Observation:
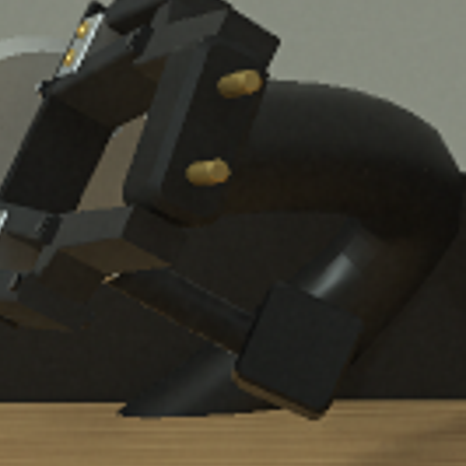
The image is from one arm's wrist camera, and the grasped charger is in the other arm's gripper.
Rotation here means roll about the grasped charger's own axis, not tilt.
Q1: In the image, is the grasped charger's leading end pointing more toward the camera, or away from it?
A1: toward
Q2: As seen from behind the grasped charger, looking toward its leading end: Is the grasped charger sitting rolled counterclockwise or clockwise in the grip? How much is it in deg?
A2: clockwise, 6 degrees
